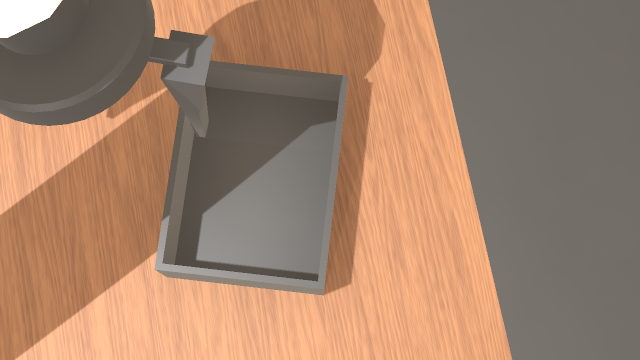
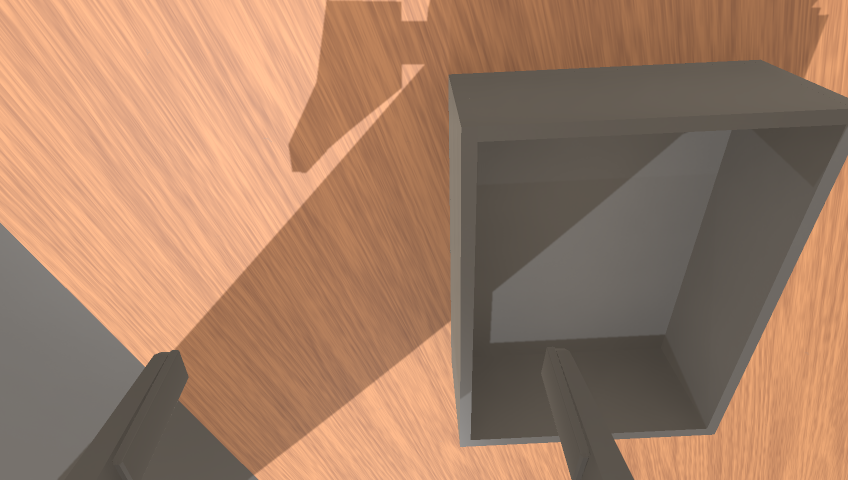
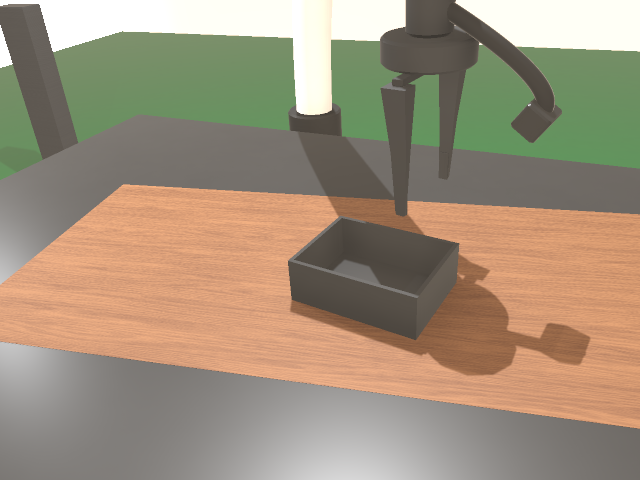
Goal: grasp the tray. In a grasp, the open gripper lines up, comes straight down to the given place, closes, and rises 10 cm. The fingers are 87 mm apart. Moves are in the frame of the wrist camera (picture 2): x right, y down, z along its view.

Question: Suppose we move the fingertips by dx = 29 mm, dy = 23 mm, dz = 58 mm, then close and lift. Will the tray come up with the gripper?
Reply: Yes.

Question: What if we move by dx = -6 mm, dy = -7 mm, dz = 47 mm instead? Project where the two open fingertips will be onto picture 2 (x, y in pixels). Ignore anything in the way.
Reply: (235, 306) and (492, 305)

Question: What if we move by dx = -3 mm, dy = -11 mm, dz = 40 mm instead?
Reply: (236, 298) and (504, 296)

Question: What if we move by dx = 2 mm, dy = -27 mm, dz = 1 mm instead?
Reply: (194, 251) and (550, 250)

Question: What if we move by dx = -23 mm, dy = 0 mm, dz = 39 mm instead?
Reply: (171, 332) and (444, 330)
